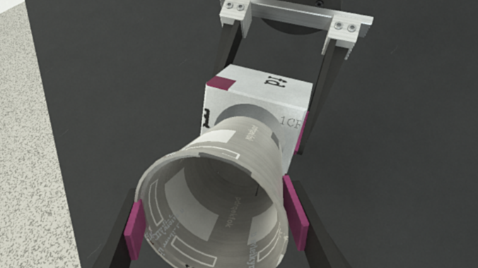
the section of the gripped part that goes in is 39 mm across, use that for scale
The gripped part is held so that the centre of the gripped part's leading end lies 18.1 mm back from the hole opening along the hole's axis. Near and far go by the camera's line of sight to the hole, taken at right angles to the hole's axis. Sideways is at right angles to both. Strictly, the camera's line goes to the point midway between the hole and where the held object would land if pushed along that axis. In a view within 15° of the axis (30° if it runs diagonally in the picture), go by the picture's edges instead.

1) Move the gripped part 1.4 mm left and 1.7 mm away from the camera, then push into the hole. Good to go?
No. Tilt the gripped part's tail end 6 degrees away from the camera, pivoting on its leading end. Then make that move, and guide it straight in.
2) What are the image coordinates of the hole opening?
(247, 138)
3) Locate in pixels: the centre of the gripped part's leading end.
(242, 153)
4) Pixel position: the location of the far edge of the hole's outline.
(233, 164)
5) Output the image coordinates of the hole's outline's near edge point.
(264, 108)
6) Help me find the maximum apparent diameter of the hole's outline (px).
74 px
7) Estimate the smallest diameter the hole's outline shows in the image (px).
63 px
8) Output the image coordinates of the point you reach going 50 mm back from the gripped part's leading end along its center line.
(211, 214)
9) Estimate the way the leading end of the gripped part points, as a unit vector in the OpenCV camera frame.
[0.28, -0.38, 0.88]
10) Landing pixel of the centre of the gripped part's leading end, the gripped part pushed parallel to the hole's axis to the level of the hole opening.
(251, 137)
